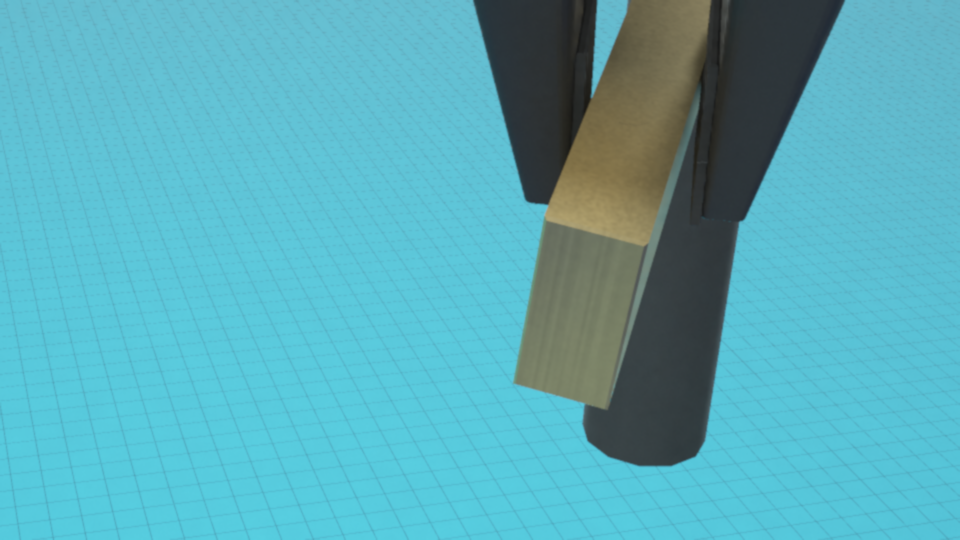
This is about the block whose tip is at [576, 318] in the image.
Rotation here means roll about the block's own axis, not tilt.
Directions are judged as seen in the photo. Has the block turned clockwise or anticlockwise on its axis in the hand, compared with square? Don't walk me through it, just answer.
clockwise

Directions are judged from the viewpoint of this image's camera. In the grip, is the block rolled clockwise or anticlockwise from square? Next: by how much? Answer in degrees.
7° clockwise
